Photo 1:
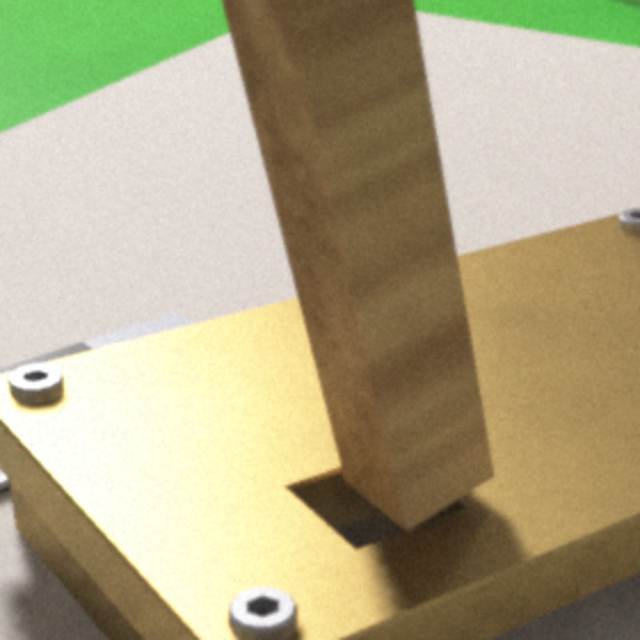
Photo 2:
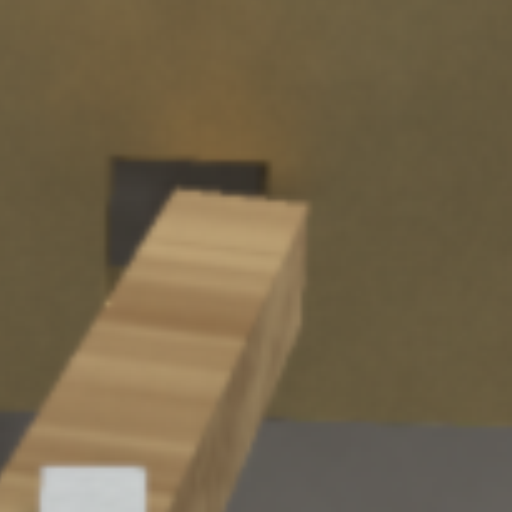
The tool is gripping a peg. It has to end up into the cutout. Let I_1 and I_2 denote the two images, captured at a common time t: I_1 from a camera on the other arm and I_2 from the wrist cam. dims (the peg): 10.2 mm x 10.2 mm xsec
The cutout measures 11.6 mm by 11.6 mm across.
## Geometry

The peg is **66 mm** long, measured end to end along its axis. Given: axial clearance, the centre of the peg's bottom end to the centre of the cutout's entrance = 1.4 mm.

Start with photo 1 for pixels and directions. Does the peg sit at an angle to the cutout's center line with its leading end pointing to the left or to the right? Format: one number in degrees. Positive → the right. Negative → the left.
+11
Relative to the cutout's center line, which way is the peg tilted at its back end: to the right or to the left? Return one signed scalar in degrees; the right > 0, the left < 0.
-11
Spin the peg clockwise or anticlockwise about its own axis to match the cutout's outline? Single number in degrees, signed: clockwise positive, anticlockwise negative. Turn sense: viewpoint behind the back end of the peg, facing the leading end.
0
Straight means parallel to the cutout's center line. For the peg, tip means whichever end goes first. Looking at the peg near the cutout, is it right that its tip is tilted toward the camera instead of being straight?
No
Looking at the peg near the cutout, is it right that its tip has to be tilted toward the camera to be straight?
Yes
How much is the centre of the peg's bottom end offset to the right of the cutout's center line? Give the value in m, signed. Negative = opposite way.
+0.004
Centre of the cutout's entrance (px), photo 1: [374, 496]
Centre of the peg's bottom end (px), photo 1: [418, 478]
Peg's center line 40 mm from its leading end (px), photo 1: [334, 83]
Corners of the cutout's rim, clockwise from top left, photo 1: [288, 486], [390, 451], [461, 507], [357, 547]
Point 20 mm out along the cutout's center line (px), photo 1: [378, 302]
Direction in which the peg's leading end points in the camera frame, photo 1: [0.14, 0.77, 0.62]
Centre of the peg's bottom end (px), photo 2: [238, 258]
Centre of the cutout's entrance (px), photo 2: [185, 234]
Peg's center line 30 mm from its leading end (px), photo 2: [151, 431]
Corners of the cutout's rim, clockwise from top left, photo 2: [112, 160], [265, 166], [256, 305], [107, 300]
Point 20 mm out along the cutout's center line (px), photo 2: [192, 346]
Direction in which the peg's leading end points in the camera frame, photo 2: [0.21, -0.40, 0.89]
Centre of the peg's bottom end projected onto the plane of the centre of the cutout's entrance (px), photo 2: [237, 251]
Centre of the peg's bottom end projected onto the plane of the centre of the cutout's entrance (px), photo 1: [418, 490]
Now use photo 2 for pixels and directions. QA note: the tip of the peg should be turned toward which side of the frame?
Left
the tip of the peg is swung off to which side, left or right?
right
